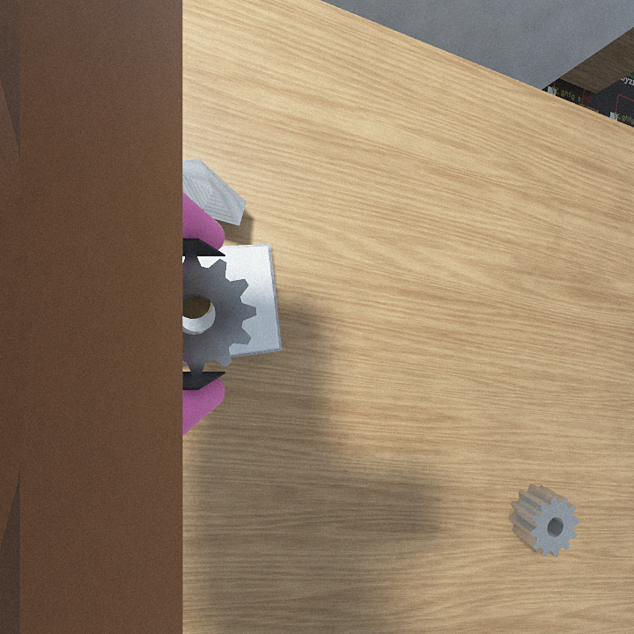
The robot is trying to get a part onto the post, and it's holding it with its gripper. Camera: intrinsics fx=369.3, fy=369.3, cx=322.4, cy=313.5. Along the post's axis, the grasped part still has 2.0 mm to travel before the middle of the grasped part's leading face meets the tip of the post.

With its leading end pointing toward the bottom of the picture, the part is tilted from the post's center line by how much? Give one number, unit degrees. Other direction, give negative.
1
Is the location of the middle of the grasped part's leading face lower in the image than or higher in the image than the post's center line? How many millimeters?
4.9 mm lower
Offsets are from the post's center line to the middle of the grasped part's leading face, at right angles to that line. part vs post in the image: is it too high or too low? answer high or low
low
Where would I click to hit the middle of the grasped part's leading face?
(197, 314)
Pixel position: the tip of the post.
(192, 301)
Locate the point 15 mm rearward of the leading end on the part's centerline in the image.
(194, 314)
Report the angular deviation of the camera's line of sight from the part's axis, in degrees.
3
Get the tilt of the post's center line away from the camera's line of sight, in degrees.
4
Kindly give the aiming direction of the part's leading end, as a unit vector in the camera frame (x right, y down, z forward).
[-0.27, 0.00, 0.96]
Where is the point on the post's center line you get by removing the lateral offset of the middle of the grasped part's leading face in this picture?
(192, 301)
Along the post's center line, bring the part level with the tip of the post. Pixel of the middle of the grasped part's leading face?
(197, 313)
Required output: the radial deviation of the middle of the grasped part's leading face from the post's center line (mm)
5.2
